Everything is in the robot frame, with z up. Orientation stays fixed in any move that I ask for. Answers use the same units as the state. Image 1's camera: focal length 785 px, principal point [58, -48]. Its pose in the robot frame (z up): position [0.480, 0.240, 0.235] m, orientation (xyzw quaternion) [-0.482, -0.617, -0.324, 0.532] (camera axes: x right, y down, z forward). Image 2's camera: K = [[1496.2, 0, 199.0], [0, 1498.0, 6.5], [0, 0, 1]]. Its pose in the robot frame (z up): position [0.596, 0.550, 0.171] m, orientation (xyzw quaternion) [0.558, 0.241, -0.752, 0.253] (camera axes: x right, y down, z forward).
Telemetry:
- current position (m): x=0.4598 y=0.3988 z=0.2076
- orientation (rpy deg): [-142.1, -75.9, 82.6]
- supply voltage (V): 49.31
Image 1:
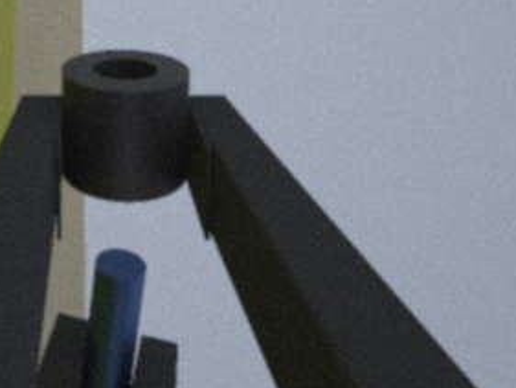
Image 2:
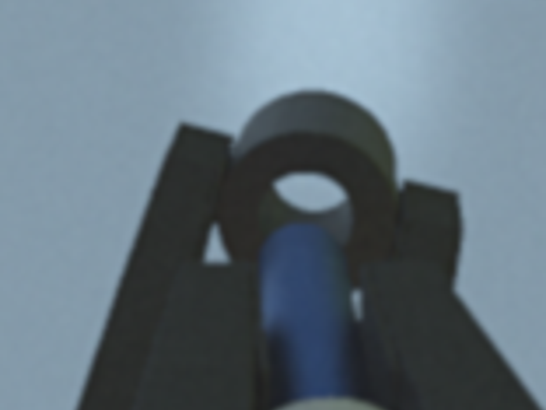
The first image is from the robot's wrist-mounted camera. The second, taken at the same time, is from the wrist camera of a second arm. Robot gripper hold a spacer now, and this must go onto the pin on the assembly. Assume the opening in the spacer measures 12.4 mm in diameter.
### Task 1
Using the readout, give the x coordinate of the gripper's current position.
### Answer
0.4598 m

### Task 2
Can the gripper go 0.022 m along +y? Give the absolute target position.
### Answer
x=0.4598 y=0.4208 z=0.2076

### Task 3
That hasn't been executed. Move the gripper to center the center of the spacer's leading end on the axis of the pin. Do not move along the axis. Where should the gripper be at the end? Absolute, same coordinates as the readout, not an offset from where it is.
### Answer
x=0.4594 y=0.4002 z=0.2090
